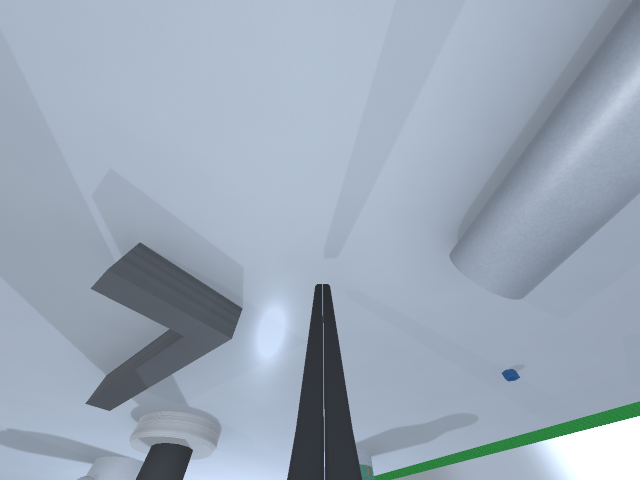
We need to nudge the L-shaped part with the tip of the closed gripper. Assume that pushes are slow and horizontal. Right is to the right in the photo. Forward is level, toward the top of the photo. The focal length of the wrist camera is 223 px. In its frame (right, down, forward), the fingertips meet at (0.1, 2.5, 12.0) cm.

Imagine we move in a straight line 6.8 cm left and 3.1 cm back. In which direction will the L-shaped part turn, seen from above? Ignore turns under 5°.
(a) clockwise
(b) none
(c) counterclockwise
b
